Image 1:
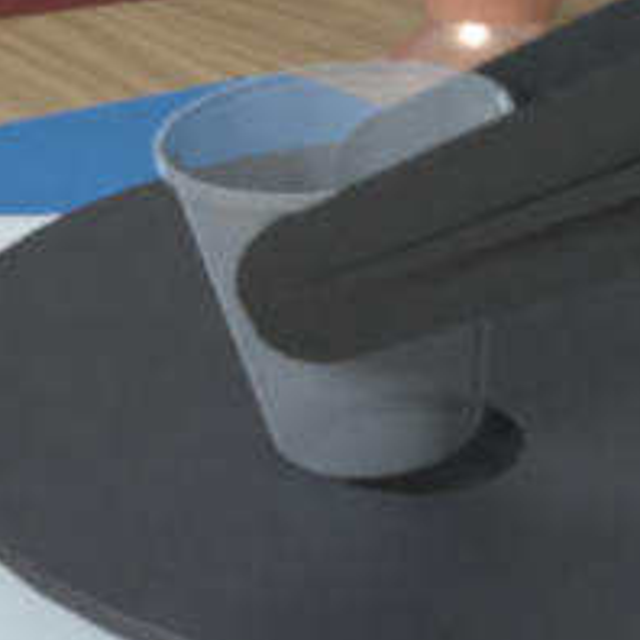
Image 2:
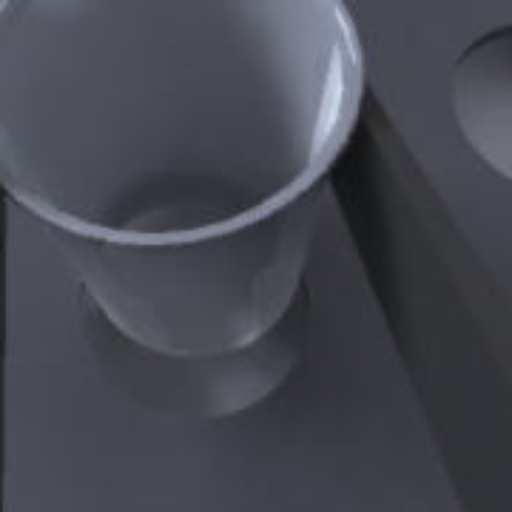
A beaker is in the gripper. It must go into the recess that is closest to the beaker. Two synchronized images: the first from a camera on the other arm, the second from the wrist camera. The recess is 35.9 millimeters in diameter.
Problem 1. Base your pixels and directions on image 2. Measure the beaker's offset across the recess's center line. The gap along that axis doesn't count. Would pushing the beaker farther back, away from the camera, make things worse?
Yes
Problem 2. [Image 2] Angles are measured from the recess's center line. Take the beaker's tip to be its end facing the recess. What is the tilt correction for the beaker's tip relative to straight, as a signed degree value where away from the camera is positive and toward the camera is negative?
+4°
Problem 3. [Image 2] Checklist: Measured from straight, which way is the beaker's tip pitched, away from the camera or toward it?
The tip is pitched 4° toward the camera.
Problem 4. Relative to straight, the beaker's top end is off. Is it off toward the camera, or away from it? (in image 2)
away
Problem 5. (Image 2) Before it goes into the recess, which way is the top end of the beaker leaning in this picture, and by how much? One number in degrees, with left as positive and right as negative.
7°
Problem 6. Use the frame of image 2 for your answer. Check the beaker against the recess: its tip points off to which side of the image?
Right
